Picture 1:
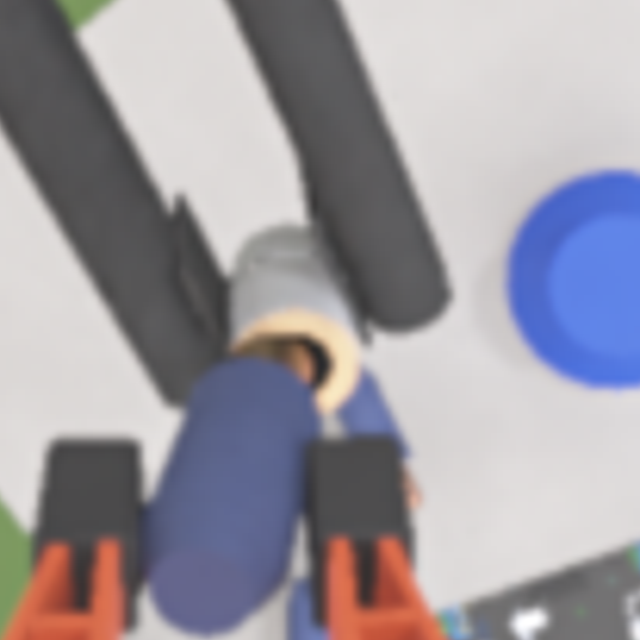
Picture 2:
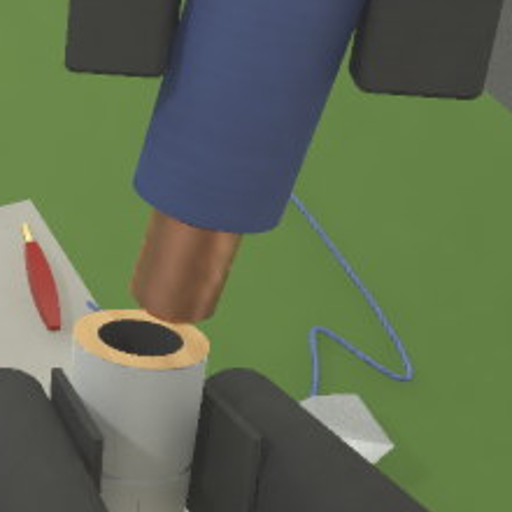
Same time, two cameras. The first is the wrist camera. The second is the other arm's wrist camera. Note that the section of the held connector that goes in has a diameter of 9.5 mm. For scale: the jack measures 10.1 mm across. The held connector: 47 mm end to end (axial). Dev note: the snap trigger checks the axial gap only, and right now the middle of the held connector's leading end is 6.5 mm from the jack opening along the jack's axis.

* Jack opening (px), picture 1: [294, 366]
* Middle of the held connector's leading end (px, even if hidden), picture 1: [272, 362]
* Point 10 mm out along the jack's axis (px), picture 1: [297, 412]
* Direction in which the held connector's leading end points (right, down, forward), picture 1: [0.10, -0.42, 0.90]
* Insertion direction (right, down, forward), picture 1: [-0.07, -0.50, 0.86]
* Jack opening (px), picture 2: [140, 337]
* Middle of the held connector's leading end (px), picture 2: [168, 307]
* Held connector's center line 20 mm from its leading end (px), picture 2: [222, 146]
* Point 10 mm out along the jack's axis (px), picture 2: [148, 261]
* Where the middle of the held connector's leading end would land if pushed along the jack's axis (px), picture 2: [161, 359]
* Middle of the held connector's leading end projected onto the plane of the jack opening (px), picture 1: [271, 333]
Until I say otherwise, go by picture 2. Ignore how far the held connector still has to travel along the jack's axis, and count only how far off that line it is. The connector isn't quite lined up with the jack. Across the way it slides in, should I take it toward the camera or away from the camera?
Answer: away
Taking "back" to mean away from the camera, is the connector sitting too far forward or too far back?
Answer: too far forward
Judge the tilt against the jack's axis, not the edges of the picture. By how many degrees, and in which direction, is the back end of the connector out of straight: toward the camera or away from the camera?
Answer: 6°, toward the camera
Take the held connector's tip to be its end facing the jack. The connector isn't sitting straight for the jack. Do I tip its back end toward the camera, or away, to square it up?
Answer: Away
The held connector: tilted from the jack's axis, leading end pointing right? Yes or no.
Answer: No
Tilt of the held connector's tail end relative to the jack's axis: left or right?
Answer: Right
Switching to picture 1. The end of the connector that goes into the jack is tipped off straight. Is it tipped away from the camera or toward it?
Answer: away
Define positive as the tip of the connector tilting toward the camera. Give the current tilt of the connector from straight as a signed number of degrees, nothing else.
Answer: -6
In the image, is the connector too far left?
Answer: Yes
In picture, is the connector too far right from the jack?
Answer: No
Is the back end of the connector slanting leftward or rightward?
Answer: It slants leftward.
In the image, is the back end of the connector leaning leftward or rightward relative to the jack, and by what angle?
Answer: Leftward, 9°
